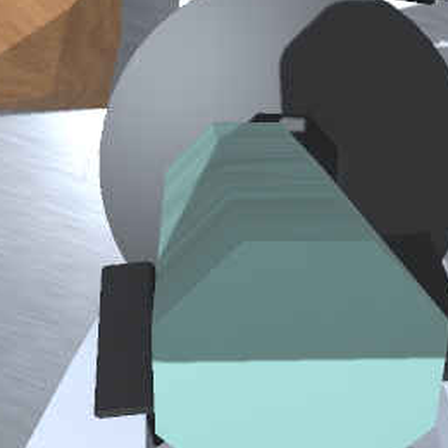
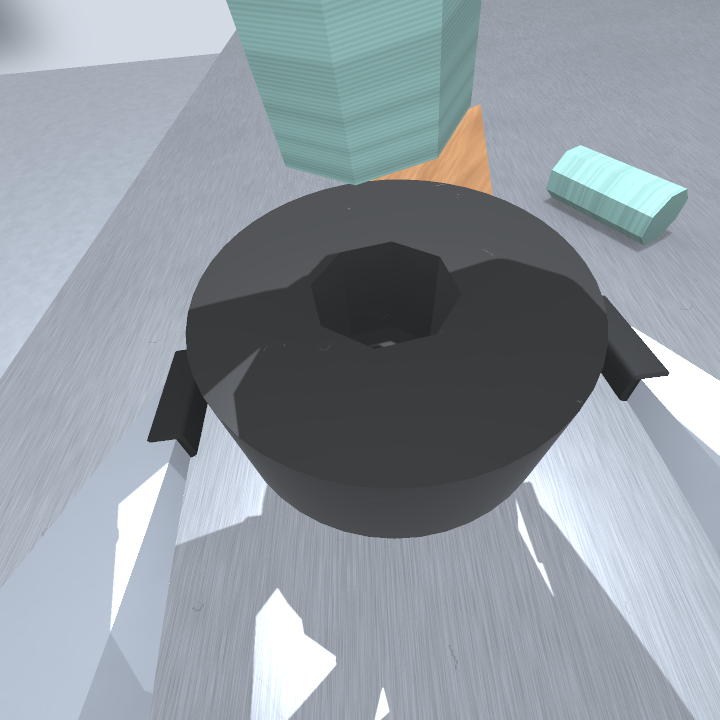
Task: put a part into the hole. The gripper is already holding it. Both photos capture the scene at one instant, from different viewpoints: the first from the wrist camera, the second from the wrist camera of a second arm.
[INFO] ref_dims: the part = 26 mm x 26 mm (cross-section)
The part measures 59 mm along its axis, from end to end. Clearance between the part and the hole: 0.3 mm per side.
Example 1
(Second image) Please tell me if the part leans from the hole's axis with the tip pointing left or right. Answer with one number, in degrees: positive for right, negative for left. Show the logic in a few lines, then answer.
Tip at (366, 113)
10 mm back along its center line: (355, 29)
If it were straight, that would be at (362, 22)
The difference has a component of 7.1 px left
At about 8.45 px/mm, that's 7.1 / 8.45 = 0.8 mm
Its rear end leans asin(0.8 / 10) = 5° that way, so its tip points right
Answer: +5

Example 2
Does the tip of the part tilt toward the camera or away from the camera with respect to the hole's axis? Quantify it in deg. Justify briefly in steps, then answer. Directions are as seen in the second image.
If it were straight, the part would be seen about 68° from end-on
It's seen about 58° from end-on
Its rear end leans 68 - 58 = 10° toward the camera, so its tip points away from the camera
Answer: away, 10°

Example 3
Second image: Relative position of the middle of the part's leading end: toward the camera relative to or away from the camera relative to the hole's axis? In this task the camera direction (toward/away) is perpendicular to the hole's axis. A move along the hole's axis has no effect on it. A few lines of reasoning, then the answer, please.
Tip at (366, 113), hole at (384, 289)
Gap along the axis ≈ 28.4 mm
Pushed straight in, it lands at (373, 270)
Its miss has a component of 19.2 px away from the camera
Scale that way ≈ 3.55 px/mm
Offset = 19.2 / 3.55 = 5.4 mm
Answer: away

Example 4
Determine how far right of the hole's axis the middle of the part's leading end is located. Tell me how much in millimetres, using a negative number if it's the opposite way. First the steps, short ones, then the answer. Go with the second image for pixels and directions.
Tip at (366, 113), hole at (384, 289)
Gap along the axis ≈ 28.4 mm
Pushed straight in, it lands at (373, 270)
Its miss has a component of 9.9 px left
Scale that way ≈ 5.18 px/mm
Offset = 9.9 / 5.18 = 1.9 mm
Answer: -1.9
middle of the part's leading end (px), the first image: (244, 201)
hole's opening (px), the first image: (280, 180)
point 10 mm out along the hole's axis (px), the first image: (280, 186)
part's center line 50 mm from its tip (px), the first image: (286, 335)
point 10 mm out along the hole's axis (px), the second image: (383, 245)
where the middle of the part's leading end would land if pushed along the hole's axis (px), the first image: (253, 182)

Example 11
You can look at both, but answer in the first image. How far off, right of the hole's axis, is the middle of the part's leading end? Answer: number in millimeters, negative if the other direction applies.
-5.7

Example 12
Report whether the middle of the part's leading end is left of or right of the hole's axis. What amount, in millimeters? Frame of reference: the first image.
left, 5.7 mm

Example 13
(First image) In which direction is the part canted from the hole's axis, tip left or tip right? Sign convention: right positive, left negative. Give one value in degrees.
-8

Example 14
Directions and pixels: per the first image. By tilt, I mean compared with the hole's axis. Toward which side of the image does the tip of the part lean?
Left
